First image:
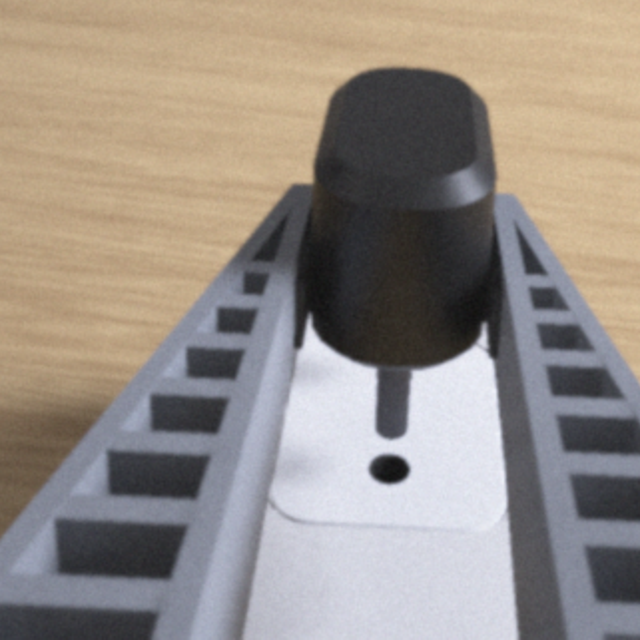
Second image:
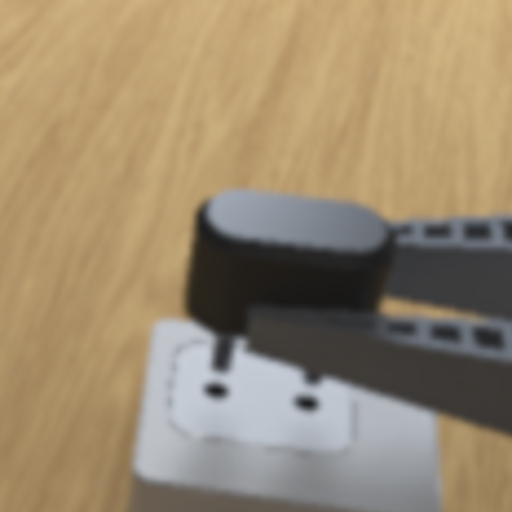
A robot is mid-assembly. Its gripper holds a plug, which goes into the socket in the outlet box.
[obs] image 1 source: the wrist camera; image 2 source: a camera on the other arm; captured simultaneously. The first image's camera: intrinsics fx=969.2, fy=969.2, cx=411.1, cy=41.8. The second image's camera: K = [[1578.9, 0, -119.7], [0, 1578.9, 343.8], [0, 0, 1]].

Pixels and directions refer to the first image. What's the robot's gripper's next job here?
It's lined up and straight, so slide it straight in.

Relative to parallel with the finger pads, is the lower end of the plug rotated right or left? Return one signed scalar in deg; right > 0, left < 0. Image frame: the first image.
-0.2
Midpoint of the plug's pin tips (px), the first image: (393, 382)
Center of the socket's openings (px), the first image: (391, 418)
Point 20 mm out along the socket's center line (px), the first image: (398, 297)
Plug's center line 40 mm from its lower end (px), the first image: (407, 119)
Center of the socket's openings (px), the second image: (261, 396)
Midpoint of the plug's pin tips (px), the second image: (265, 375)
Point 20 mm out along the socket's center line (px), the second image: (275, 324)
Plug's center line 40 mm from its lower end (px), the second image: (296, 221)
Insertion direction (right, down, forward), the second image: [0.01, 0.76, 0.65]
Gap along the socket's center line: 6 mm
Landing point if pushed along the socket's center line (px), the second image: (261, 396)
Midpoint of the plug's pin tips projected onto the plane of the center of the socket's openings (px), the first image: (391, 418)
